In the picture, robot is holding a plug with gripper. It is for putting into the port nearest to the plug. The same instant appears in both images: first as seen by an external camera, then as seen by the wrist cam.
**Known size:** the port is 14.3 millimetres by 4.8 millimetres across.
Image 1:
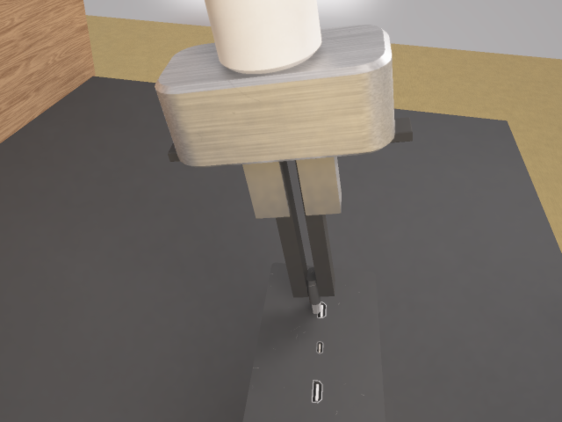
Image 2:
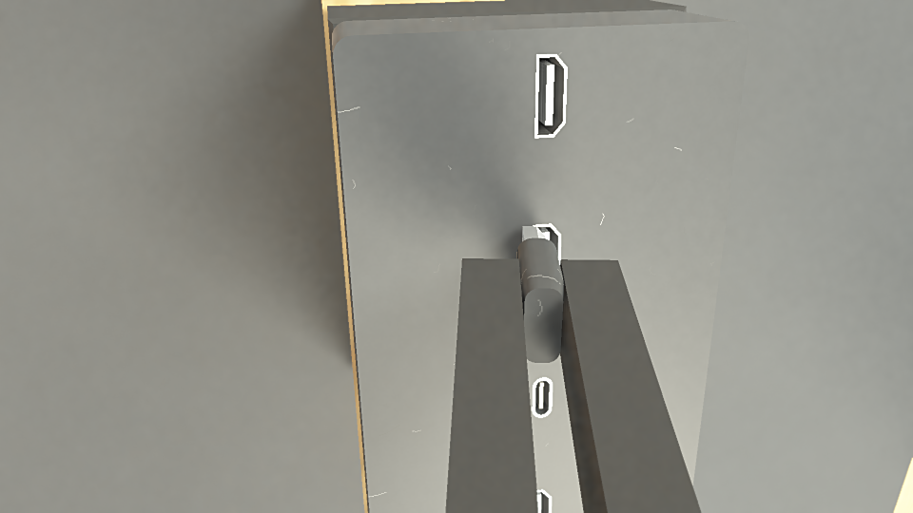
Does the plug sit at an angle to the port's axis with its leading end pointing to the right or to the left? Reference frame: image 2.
Right

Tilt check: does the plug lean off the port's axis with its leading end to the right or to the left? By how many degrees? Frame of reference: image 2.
Right, 11°

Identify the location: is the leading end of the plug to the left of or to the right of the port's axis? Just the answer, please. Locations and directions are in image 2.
Left

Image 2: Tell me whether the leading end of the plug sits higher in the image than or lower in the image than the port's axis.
Higher

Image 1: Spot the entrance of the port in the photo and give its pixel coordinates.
(321, 310)

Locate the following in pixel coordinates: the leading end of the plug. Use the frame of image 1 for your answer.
(317, 306)

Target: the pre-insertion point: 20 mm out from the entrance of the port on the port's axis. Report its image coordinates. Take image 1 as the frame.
(324, 288)

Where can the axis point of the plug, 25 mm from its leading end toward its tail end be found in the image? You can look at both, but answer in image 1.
(312, 278)

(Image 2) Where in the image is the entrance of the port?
(546, 259)

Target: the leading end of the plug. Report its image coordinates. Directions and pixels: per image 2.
(532, 258)

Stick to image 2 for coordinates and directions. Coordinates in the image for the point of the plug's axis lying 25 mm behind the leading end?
(541, 315)

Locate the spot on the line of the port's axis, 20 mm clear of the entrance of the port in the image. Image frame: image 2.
(576, 302)

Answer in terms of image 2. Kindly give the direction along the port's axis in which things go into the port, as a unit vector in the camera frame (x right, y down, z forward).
[-0.16, -0.38, 0.91]

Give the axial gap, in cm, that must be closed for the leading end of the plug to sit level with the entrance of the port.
0.2 cm

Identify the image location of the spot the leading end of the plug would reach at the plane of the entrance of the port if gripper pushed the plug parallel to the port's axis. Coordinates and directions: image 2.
(530, 255)

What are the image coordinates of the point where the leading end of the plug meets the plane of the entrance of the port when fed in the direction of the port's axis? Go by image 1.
(317, 308)
